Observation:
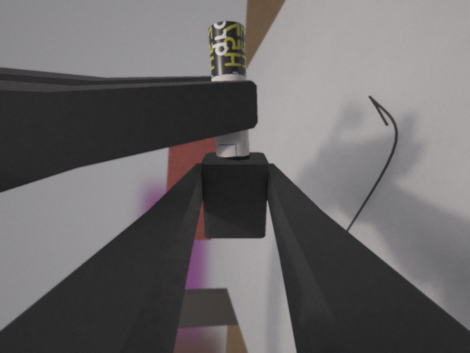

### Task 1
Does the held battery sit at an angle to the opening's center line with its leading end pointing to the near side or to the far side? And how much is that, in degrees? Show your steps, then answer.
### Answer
If it were straight, the held battery would be seen about 76° from end-on
It's seen about 85° from end-on
Its back end leans 85 - 76 = 9° to the far side, so its leading end points to the near side
=> Near side, 9°
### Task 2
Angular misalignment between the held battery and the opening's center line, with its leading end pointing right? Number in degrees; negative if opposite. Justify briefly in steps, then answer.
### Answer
Leading end at (232,155)
50 mm back along its center line: (226,28)
If it were straight, that would be at (232,21)
The difference has a component of 6.5 px left
At about 2.64 px/mm, that's 6.5 / 2.64 = 2.5 mm
Its back end leans asin(2.5 / 50) = 3° that way, so its leading end points right
=> 3
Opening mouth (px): (237,156)
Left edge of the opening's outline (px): (224,156)
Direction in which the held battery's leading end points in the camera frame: [0.05, 0.98, 0.17]
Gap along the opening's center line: 12.9 mm
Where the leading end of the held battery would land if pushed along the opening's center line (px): (232,183)
